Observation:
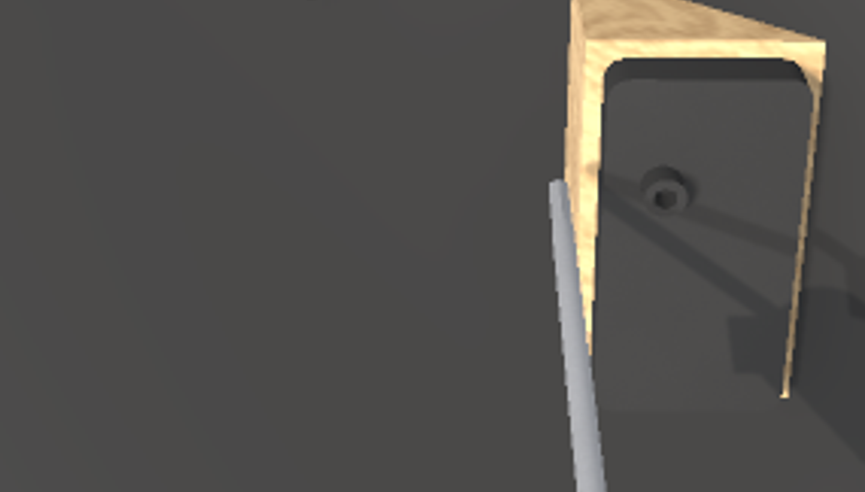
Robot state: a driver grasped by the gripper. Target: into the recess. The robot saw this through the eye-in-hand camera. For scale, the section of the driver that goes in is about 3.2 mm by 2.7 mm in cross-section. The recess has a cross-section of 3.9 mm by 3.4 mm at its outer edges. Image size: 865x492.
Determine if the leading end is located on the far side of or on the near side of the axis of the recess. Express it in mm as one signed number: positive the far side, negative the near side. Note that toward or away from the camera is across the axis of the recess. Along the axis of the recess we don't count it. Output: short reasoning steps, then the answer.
Leading end at (558, 187), recess at (665, 198)
Gap along the axis ≈ 2.6 mm
Pushed straight in, it lands at (557, 177)
Its miss has a component of 39.0 px to the near side
Scale that way ≈ 5.65 px/mm
Offset = 39.0 / 5.65 = 6.9 mm
Answer: -6.9

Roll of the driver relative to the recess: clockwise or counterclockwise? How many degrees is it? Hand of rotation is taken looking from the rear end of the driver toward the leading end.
Unclear from this view: somewhere between 18° clockwise and 22° counterclockwise. A closer look or another angle would help.

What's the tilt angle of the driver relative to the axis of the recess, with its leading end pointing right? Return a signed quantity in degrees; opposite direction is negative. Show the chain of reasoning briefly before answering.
Leading end at (558, 187)
50 mm back along its center line: (585, 434)
If it were straight, that would be at (588, 433)
The difference has a component of 3.3 px left
At about 8.62 px/mm, that's 3.3 / 8.62 = 0.4 mm
Its rear end leans asin(0.4 / 50) = 0° that way
Answer: 0
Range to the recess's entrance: 22.7 cm
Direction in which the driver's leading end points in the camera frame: [0.01, -0.37, 0.93]
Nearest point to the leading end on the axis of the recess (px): (668, 209)
